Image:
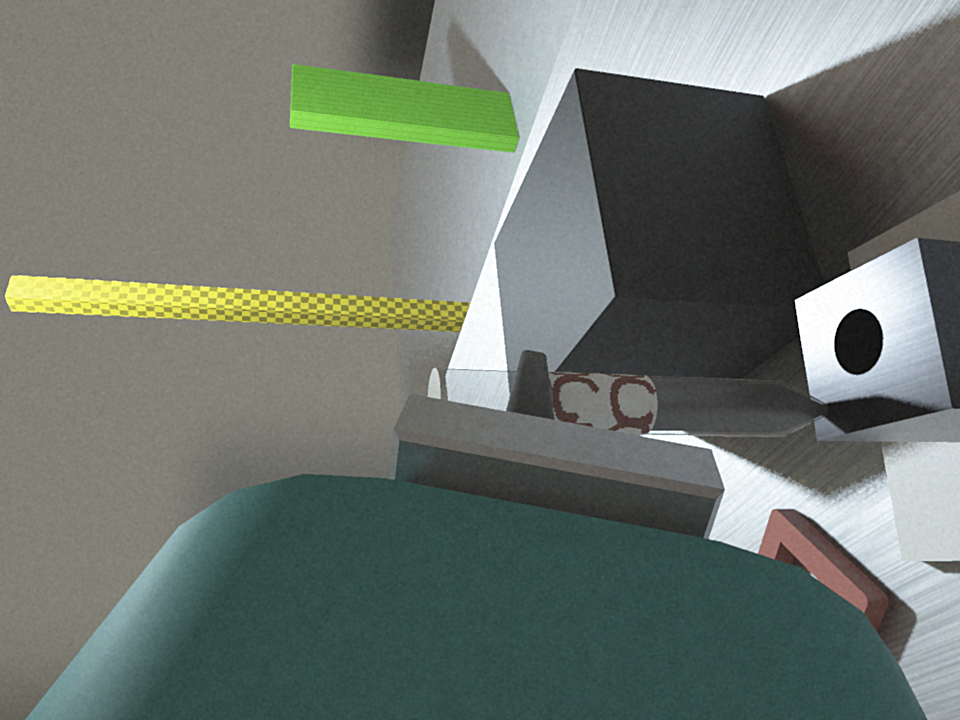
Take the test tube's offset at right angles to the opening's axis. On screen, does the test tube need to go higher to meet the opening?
Yes
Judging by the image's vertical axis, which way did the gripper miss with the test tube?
Down
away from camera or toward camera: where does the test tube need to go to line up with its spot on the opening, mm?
toward camera, 9.7 mm
